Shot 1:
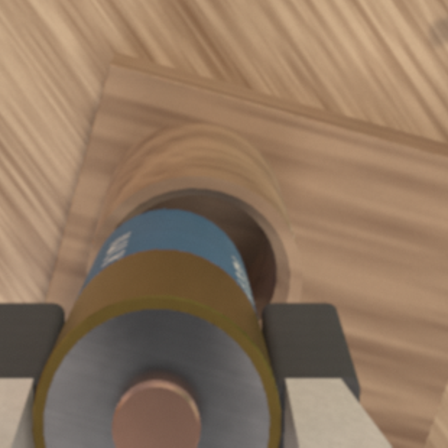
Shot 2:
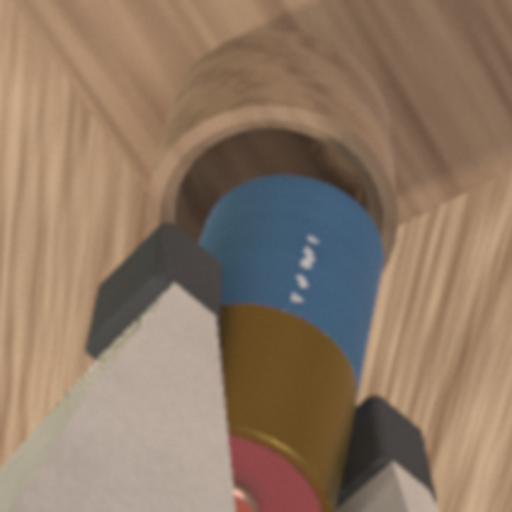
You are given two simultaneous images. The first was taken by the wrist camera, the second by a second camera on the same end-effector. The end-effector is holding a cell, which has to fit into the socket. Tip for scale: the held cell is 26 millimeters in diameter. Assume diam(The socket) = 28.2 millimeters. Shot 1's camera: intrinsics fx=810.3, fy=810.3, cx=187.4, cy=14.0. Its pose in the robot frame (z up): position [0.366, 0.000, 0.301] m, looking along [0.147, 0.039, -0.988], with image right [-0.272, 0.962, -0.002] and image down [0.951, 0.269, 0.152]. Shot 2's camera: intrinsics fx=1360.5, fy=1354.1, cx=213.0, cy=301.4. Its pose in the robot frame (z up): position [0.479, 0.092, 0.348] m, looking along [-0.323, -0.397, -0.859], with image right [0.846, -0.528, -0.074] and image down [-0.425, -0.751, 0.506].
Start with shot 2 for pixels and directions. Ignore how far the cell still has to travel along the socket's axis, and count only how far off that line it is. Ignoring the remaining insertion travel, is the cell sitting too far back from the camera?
Yes.
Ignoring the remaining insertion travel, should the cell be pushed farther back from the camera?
No.
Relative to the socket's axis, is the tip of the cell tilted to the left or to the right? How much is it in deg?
Right, 7.8°
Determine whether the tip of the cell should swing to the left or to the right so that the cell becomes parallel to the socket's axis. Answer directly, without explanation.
Left
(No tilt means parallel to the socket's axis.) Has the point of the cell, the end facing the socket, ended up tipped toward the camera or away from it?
Toward the camera
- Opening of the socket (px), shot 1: (194, 279)
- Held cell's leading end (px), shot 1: (168, 288)
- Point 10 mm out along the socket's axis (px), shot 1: (195, 309)
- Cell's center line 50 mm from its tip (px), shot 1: (156, 423)
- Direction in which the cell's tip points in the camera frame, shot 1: [0.00, 0.06, 1.00]
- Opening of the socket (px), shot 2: (270, 223)
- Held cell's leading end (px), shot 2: (293, 249)
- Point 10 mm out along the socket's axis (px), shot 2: (268, 256)
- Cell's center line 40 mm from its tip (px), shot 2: (237, 444)
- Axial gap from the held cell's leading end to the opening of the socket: 2.6 mm
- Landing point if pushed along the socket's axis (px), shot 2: (293, 241)
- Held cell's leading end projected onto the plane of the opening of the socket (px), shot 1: (168, 280)
